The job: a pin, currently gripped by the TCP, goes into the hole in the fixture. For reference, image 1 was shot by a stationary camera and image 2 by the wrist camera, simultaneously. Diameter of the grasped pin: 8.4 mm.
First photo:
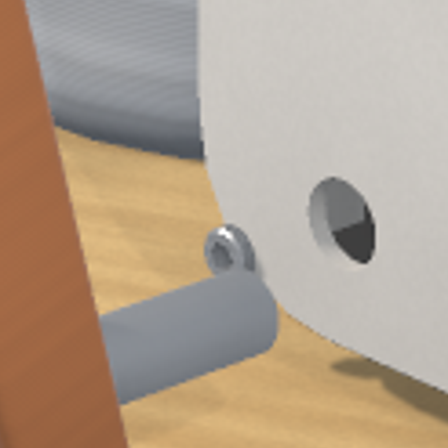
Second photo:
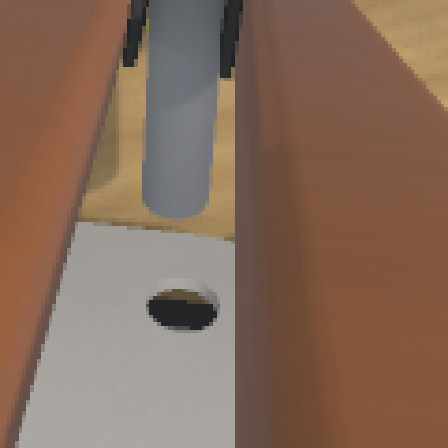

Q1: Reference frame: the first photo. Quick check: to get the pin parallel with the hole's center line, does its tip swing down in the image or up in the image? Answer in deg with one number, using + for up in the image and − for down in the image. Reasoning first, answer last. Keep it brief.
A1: Tip at x=251, y=310
10 mm back along its center line: x=173, y=337
If it were straight, that would be at x=170, y=341
The difference has a component of 2.0 px up in the image
At about 10.79 px/mm, that's 2.0 / 10.79 = 0.2 mm
Its back end leans asin(0.2 / 10) = 1° that way, so its tip points down in the image
Final answer: 1
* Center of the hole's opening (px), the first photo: x=341, y=224
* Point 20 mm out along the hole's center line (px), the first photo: x=185, y=282
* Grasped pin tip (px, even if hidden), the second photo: x=174, y=198
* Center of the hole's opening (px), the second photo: x=182, y=304
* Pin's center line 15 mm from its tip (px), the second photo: x=180, y=107
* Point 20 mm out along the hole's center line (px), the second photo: x=198, y=185
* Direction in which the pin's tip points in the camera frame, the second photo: [-0.05, 0.83, 0.55]
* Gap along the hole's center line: 14.1 mm
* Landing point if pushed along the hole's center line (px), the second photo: x=164, y=279
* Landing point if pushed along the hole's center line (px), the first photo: x=360, y=268
